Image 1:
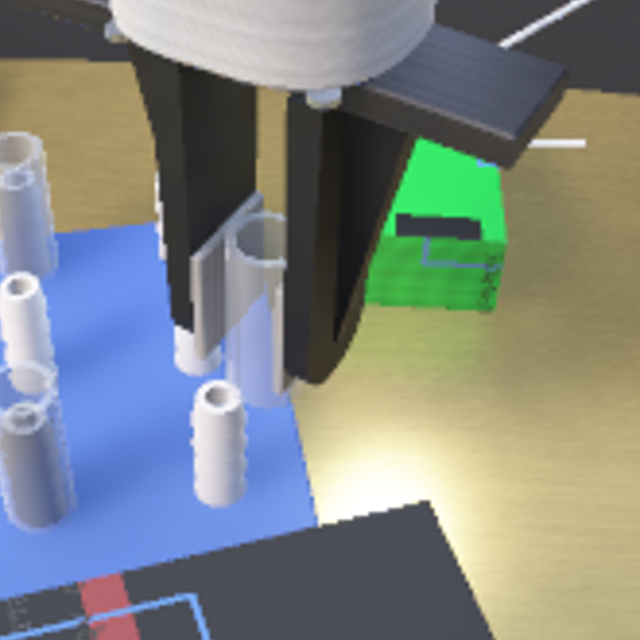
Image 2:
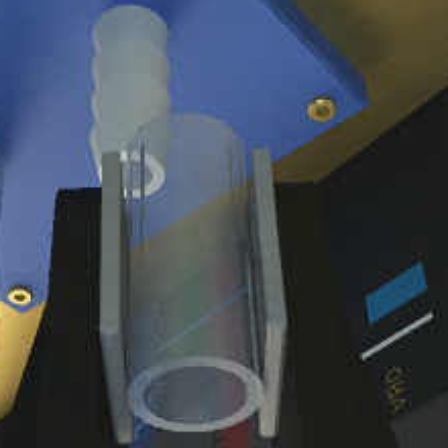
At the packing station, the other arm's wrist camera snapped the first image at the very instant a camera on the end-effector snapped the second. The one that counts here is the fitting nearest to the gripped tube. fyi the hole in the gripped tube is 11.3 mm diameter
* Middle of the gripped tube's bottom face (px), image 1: [265, 381]
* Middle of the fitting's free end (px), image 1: [218, 396]
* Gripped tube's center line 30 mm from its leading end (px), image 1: [267, 264]
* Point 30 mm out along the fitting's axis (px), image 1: [215, 281]
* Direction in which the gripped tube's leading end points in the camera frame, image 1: [0.01, 0.64, 0.76]
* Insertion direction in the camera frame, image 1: [0.01, 0.64, 0.76]
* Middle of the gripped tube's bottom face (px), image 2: [185, 154]
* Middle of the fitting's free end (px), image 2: [131, 175]
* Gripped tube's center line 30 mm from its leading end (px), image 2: [193, 351]
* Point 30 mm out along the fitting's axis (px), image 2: [132, 364]
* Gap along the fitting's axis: 2.7 mm
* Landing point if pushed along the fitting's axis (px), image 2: [184, 139]
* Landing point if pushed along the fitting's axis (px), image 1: [265, 390]
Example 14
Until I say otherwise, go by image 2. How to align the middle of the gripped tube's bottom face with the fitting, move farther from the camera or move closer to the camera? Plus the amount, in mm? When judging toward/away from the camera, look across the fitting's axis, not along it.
Farther, 6.2 mm
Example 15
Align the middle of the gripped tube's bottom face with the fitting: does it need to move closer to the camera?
No
